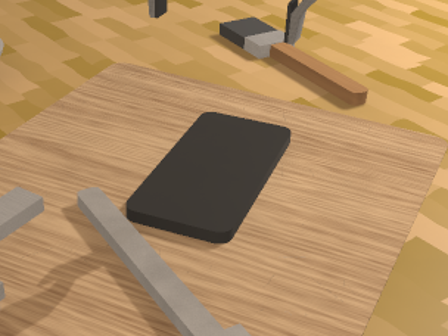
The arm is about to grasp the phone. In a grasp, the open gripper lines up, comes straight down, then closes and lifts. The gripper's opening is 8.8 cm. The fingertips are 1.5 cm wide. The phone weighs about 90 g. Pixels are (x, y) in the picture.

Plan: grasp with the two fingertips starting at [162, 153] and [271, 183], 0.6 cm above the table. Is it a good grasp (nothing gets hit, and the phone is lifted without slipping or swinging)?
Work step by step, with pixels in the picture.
Way in: clear.
The fingers overlap it by 0.3 cm from their tips.
Width at the pads: 7.6 cm
Once gripped, the pads press on it head-on.
Weight: about 90 g
Center of mass: [214, 170], 0.1 cm horizontally from the middle of where it's gripped
The pads can hold that.
Answer: Yes
